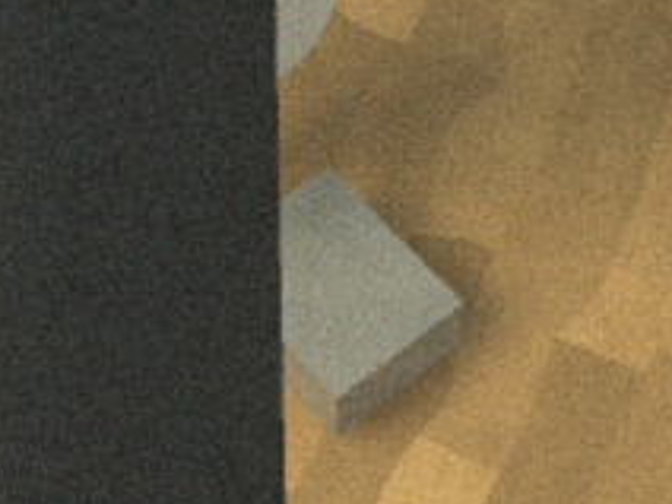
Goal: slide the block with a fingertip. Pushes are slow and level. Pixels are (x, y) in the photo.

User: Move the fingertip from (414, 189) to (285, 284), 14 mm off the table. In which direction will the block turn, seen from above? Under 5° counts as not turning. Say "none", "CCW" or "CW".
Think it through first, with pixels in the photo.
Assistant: In the photo, it goes mostly left.
The center of mass is at (332, 301).
The push's line passes above the center of mass.
Pushing left, above the center of mass, turns it counterclockwise.
Answer: CCW
